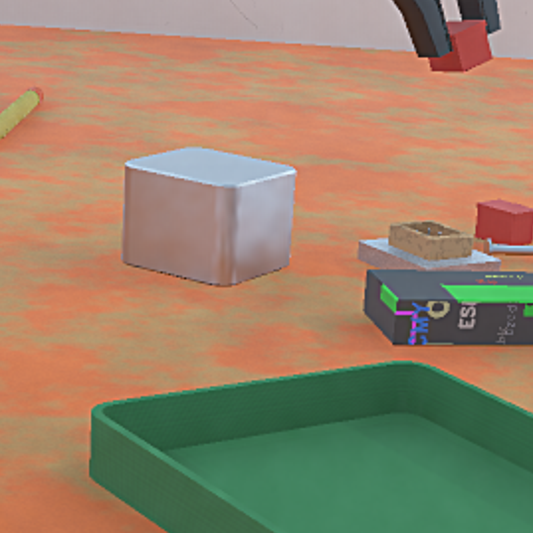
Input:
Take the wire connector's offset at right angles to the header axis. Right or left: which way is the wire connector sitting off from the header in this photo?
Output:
right

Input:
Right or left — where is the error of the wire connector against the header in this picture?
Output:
Right

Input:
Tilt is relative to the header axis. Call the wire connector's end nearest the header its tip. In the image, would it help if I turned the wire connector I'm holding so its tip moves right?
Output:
No

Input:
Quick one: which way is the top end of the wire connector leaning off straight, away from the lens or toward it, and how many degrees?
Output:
Toward the lens, 6°
